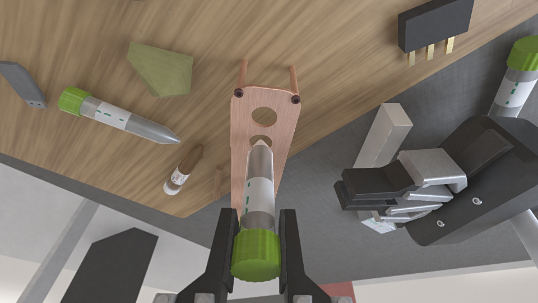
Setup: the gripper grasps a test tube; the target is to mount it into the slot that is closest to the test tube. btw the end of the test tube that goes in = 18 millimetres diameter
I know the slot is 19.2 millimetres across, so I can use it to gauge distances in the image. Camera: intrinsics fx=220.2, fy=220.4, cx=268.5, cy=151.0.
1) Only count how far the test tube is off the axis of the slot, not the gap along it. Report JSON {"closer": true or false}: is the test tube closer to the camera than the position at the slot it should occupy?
{"closer": true}
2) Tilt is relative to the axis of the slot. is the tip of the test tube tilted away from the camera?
yes
